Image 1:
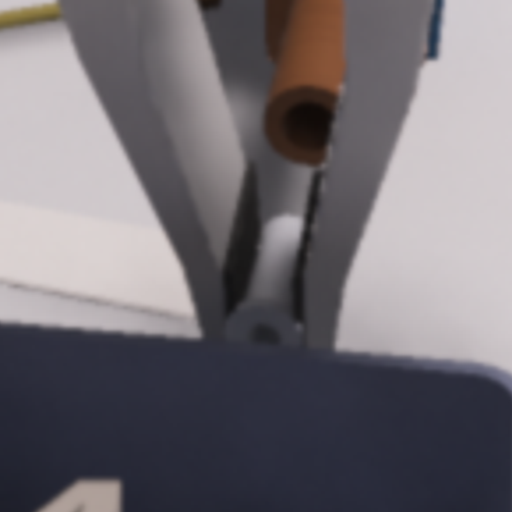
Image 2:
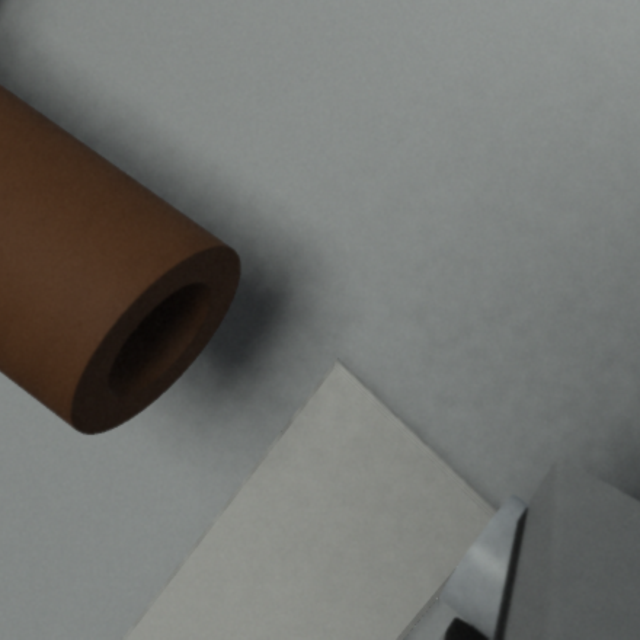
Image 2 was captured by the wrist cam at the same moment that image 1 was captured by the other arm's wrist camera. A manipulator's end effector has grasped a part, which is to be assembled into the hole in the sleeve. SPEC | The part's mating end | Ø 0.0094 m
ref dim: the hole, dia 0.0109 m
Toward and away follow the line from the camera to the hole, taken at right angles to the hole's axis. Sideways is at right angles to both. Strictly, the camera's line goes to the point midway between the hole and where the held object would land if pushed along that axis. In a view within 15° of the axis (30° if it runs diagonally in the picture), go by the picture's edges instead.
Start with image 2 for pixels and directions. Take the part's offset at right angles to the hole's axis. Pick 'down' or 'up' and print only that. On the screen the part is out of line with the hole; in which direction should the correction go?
down
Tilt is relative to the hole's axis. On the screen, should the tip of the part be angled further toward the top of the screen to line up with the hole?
No
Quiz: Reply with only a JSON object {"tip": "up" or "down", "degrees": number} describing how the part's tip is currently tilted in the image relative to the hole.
{"tip": "up", "degrees": 2}
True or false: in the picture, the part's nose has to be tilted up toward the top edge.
False
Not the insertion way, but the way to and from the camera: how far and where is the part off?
2.2 mm too far from the camera
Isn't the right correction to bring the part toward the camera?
Yes
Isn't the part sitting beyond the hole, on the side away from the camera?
Yes
